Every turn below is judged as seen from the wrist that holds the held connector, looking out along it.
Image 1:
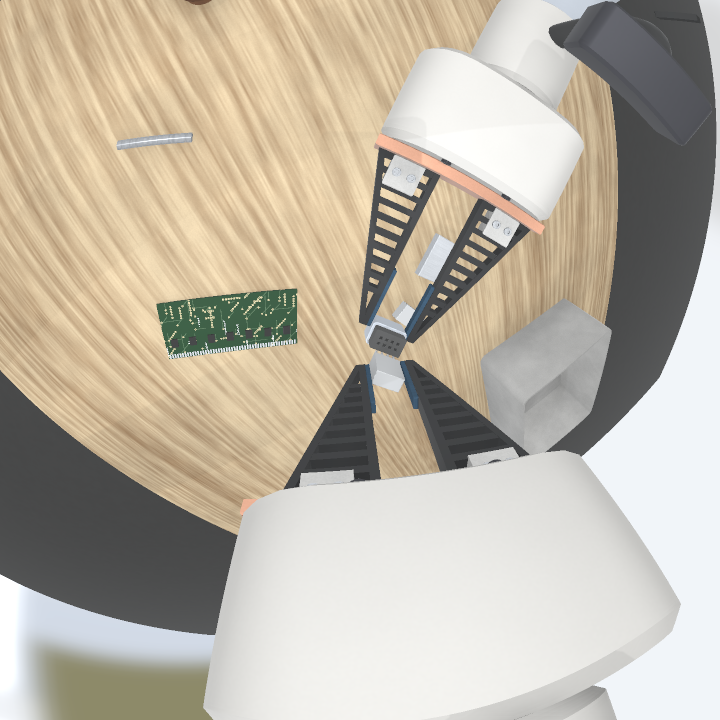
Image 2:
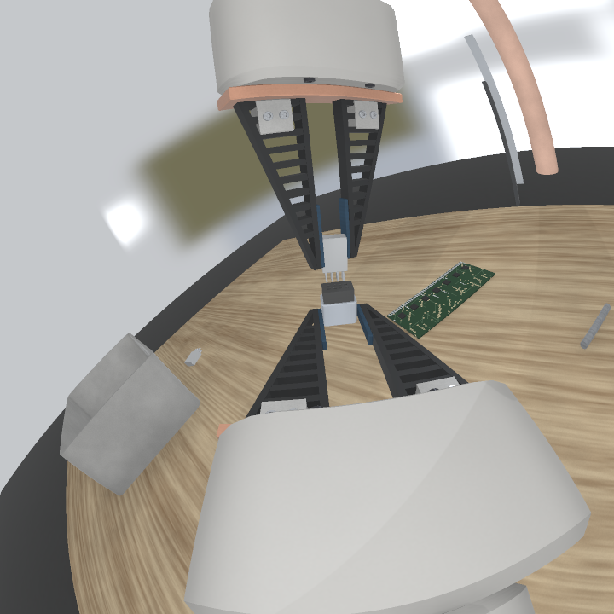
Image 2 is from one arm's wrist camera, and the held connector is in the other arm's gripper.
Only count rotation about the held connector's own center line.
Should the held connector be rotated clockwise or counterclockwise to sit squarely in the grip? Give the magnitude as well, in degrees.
Counterclockwise, 26°
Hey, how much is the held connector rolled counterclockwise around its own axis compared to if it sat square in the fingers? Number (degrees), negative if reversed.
-26
